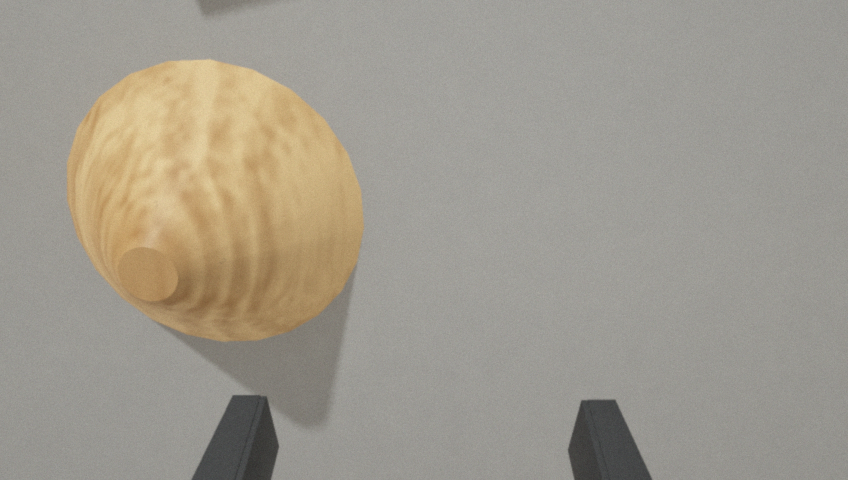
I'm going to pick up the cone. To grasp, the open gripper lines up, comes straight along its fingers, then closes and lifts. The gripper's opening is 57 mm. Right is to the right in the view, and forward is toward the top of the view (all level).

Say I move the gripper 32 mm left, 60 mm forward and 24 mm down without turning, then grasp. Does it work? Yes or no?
No
